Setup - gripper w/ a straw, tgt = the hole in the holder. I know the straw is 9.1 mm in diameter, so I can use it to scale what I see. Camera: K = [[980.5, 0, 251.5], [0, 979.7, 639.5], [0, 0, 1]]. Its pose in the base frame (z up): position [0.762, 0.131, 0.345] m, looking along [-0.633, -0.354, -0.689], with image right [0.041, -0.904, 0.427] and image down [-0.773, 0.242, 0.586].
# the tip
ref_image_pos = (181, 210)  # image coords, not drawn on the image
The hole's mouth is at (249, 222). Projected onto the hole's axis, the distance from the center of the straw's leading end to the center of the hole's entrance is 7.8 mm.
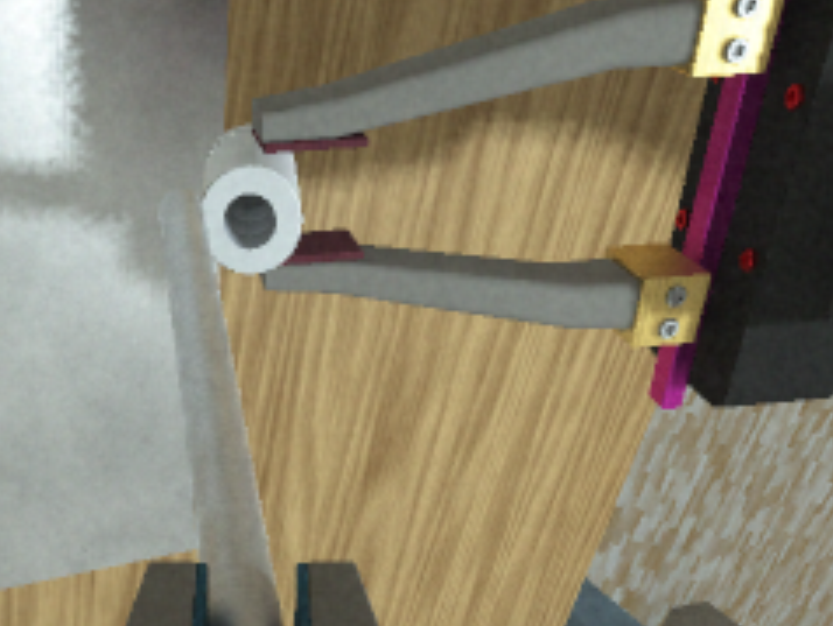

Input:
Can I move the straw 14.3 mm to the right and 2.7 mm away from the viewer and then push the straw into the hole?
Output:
No. Swing the straw's tail end 7 degrees to the left and 5 degrees toward the viewer, pivoting on its tip. Then make that move, and push it straight in.
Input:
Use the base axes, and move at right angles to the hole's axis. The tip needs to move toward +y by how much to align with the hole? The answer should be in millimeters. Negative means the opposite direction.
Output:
-12.7
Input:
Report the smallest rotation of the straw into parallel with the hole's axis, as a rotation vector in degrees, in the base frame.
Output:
[-7, 5, -3]
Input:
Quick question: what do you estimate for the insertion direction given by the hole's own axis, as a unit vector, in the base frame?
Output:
[0.00, -0.43, -0.90]
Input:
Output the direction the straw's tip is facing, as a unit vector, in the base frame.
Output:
[0.10, -0.32, -0.94]
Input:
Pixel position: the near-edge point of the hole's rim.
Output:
(253, 193)
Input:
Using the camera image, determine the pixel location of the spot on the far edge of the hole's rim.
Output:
(246, 249)
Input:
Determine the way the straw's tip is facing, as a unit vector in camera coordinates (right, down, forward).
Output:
[-0.11, -0.71, 0.70]
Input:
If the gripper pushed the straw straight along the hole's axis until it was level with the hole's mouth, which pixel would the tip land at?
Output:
(183, 200)
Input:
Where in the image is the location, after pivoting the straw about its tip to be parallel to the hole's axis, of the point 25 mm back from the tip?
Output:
(173, 251)
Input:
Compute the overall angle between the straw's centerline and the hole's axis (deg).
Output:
9
